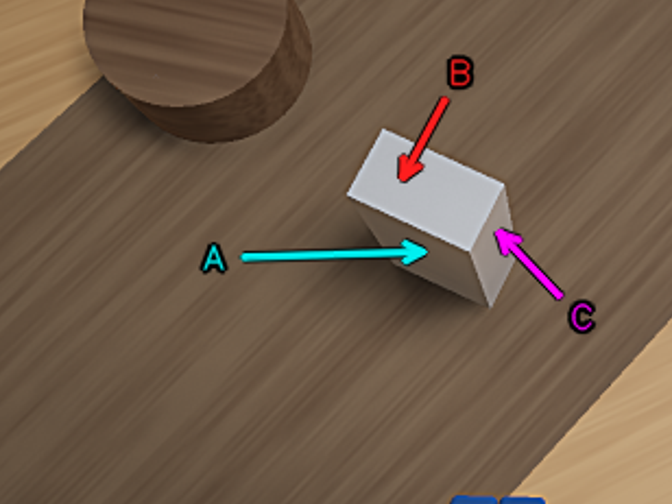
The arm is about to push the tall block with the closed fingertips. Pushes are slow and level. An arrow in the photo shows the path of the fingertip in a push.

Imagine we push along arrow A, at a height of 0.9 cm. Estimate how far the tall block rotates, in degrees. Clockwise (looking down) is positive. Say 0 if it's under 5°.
0
